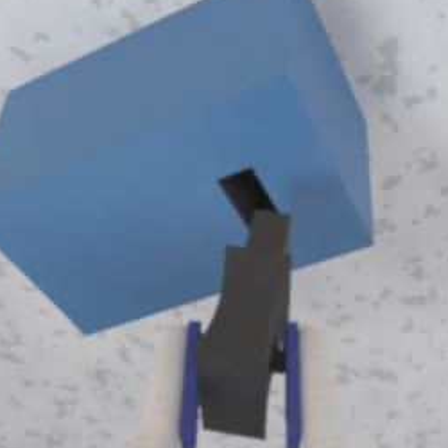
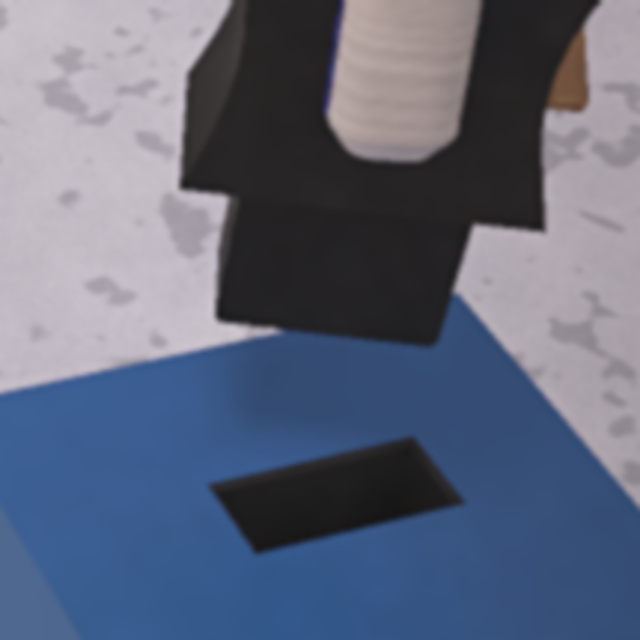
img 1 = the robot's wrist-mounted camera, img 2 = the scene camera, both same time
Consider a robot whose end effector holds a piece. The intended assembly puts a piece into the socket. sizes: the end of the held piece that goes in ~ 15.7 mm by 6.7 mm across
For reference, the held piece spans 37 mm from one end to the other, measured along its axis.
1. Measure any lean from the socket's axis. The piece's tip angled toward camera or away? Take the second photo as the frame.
away
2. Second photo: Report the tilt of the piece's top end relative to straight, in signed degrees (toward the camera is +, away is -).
+8°
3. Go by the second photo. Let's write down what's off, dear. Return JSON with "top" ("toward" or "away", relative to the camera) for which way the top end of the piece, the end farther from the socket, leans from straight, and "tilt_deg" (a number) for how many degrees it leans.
{"top": "toward", "tilt_deg": 8}
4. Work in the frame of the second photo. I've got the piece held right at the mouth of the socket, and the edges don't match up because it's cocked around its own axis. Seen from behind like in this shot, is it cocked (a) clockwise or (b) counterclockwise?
a
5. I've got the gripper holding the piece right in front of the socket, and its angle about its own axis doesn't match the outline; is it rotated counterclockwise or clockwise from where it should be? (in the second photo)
It's rotated 27° clockwise from where it should be.
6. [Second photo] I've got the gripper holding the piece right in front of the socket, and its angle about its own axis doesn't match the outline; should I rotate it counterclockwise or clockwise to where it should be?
Rotate it 27° counterclockwise.
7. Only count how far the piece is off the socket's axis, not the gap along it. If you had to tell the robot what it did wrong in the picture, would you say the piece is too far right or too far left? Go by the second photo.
I'd say it's too far left.
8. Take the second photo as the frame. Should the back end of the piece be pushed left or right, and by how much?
Left, 3°
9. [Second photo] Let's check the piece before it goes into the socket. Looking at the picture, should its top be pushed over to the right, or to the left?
Left
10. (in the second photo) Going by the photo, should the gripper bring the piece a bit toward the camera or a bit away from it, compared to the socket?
A bit toward the camera, 4.3 mm.
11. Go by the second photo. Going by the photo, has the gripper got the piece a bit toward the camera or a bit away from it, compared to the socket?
A bit away from the camera, 4.3 mm.
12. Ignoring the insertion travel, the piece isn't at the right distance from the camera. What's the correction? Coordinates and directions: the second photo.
Bring it closer to the camera.
